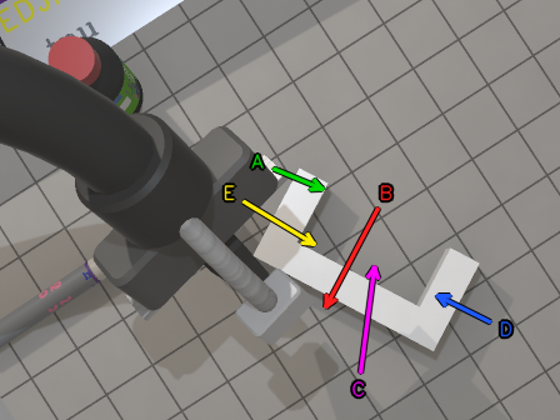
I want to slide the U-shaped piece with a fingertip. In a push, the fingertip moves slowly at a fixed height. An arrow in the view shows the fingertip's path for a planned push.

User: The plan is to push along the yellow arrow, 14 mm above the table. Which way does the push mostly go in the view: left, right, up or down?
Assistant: right

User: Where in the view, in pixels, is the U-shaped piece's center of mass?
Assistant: (358, 271)

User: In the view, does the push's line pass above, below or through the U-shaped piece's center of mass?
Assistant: Through it

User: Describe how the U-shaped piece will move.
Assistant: It slides along with almost no turn.
